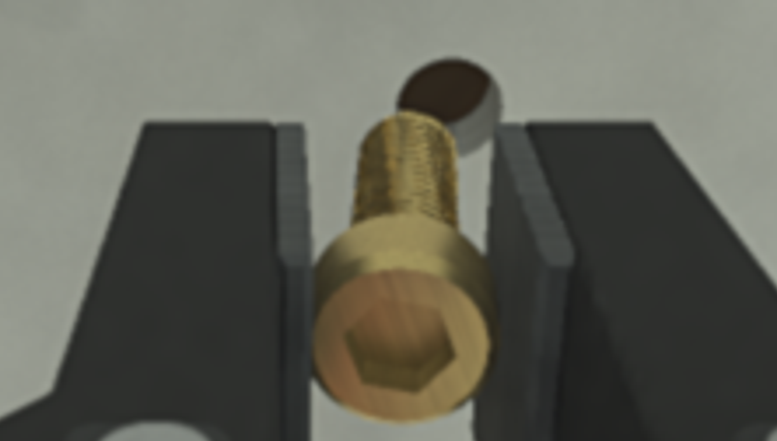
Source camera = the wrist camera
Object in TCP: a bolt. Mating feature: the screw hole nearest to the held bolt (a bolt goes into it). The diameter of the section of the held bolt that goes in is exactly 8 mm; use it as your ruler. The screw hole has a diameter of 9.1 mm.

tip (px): (407, 157)
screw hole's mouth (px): (449, 109)
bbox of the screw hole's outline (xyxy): [395, 57, 502, 159]
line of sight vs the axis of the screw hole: 22°
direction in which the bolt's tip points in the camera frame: [0.10, -0.47, 0.88]
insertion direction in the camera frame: [0.00, -0.47, 0.88]
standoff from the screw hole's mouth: 10 mm
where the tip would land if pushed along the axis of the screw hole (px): (397, 111)

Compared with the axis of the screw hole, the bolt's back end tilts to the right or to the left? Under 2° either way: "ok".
left

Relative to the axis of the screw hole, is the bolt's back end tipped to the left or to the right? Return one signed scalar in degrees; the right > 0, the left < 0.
-5
